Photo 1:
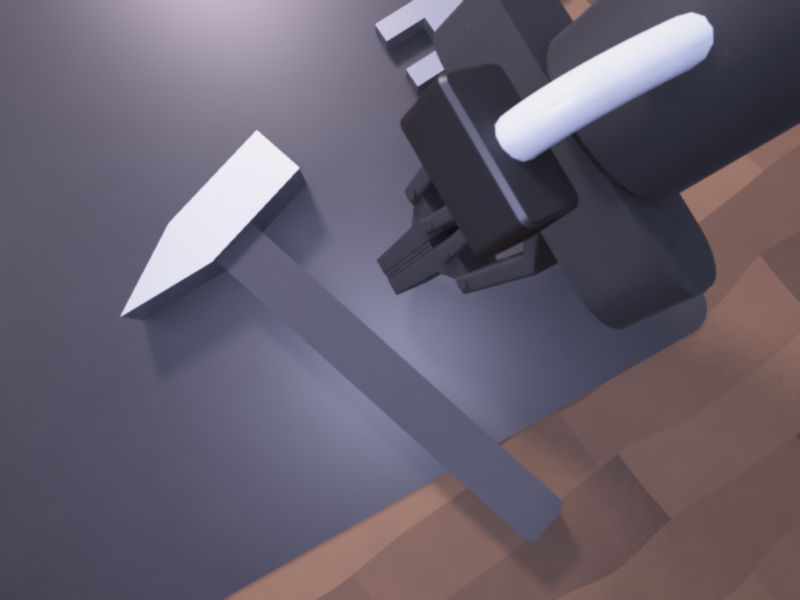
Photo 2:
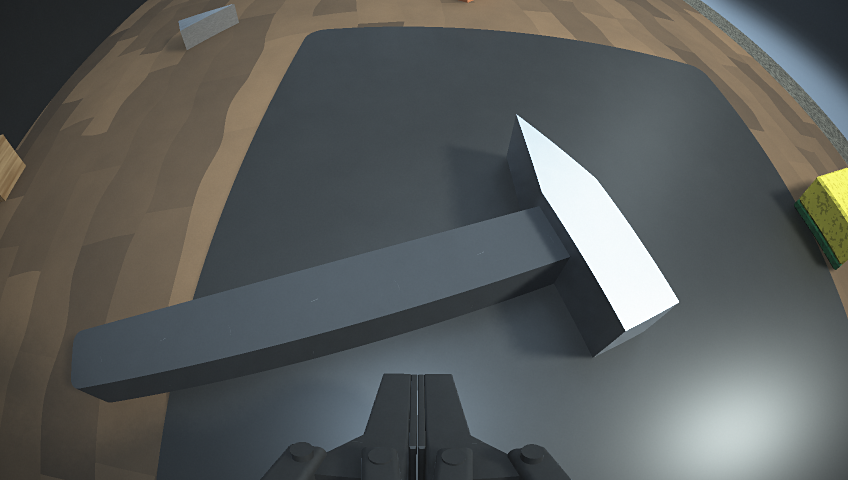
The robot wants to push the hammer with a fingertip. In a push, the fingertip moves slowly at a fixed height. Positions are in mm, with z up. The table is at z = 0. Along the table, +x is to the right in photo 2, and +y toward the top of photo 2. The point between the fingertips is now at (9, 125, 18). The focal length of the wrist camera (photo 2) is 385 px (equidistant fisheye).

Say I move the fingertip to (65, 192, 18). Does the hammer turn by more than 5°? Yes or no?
Yes

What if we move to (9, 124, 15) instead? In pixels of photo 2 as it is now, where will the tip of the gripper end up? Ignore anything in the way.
(417, 415)

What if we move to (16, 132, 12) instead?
(440, 390)

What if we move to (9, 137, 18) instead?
(417, 371)

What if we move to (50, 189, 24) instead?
(535, 220)

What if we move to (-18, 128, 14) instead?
(329, 399)
